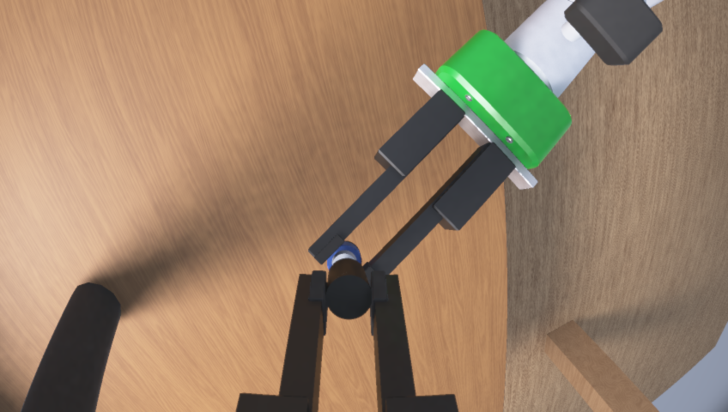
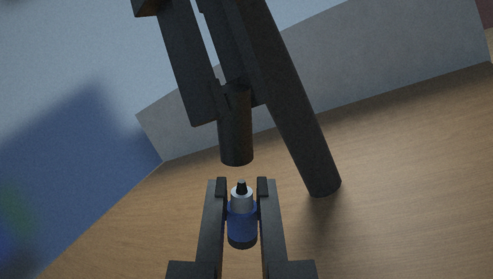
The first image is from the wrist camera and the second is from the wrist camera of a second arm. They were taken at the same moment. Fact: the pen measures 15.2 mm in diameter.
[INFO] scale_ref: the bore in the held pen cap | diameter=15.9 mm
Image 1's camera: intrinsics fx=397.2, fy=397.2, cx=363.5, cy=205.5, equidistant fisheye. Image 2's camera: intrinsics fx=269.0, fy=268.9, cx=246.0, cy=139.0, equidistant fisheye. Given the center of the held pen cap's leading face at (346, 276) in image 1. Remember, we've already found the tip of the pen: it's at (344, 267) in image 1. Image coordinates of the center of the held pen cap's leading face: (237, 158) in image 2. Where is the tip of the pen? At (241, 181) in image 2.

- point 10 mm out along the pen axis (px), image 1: (344, 270)
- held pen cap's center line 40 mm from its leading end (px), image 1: (349, 296)
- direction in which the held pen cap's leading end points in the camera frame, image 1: [-0.07, -0.04, 1.00]
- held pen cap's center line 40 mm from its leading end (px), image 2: (232, 90)
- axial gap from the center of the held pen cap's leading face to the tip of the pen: 16 mm
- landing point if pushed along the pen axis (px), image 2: (237, 180)
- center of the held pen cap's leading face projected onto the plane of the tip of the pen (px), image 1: (346, 271)
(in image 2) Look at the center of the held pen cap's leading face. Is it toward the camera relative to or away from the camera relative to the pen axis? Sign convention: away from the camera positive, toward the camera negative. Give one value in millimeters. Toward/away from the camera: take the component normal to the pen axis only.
1
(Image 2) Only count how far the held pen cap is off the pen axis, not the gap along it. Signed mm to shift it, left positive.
-2 mm
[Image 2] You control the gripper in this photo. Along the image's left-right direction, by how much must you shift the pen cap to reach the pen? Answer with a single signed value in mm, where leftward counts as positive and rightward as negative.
-2 mm
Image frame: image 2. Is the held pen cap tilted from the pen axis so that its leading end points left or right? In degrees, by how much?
right, 3 degrees
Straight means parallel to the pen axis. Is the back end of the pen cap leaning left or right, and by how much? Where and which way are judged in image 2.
Left, 3°
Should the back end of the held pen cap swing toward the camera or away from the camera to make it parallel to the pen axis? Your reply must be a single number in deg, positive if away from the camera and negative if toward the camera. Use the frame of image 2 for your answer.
-1
